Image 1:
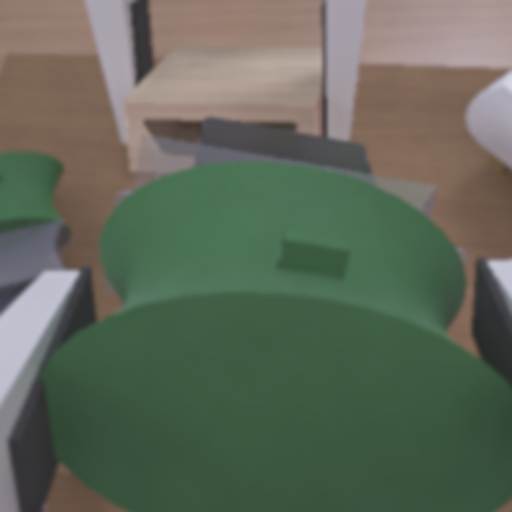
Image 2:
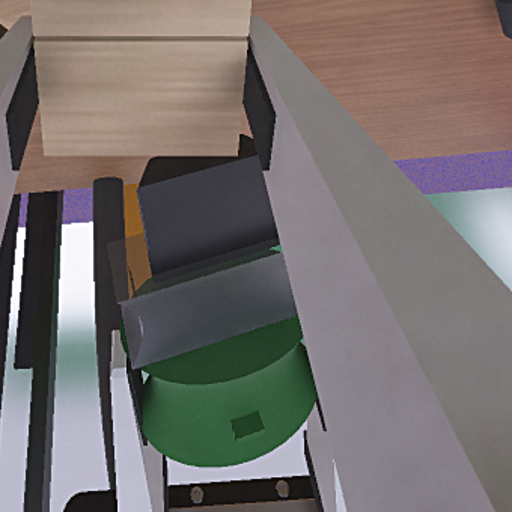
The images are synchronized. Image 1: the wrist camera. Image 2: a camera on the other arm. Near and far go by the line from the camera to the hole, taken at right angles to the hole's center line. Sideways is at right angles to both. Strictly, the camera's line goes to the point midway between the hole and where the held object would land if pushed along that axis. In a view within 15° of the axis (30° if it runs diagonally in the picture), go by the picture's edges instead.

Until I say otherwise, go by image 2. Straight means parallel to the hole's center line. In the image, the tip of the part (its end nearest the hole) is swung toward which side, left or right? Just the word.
left
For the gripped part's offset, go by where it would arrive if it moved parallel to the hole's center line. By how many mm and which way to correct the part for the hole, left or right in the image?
15 mm left
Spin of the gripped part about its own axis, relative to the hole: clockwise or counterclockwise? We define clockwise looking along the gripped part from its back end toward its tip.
clockwise
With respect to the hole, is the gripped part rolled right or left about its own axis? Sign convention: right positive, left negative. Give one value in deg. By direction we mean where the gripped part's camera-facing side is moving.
12.1
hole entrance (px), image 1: (220, 139)
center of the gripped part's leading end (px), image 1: (282, 147)
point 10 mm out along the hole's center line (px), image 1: (211, 155)
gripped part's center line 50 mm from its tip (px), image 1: (284, 256)
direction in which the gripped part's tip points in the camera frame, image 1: [-0.02, -0.36, 0.93]
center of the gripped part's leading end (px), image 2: (201, 156)
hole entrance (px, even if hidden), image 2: (140, 130)
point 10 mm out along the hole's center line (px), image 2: (140, 162)
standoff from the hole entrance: 7 mm
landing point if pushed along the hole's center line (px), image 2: (203, 133)
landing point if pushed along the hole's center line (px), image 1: (286, 136)
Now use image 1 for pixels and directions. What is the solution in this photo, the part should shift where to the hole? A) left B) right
A
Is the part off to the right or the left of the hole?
It's off to the right.
